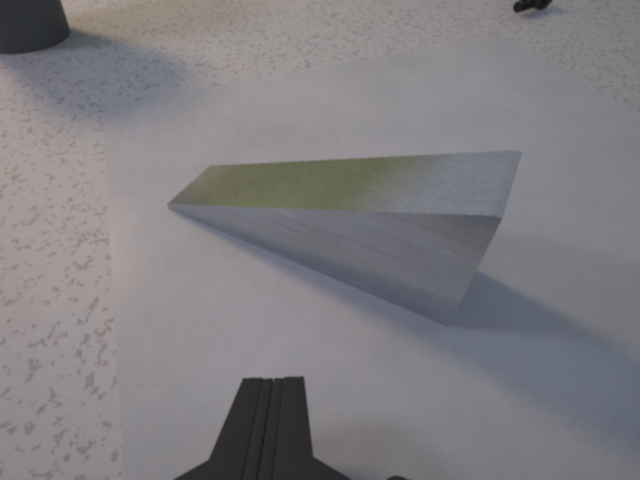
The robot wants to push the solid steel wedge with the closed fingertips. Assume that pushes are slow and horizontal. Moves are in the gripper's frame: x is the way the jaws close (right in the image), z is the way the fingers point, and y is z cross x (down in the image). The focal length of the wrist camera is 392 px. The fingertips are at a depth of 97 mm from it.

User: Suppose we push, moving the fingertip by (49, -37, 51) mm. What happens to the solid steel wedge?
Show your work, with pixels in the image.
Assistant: The push goes from (274, 396) to (419, 211).
In the image, it goes mostly up.
The center of mass is at (352, 220).
The push's line passes right of the center of mass.
Pushing up, right of the center of mass, turns it counterclockwise.
Answer: It slides, and turns counterclockwise by about 30° (seen from above).

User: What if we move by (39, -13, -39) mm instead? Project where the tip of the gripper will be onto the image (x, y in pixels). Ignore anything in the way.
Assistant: (516, 472)

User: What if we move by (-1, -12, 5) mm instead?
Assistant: (271, 343)

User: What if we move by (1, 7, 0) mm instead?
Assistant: (278, 420)
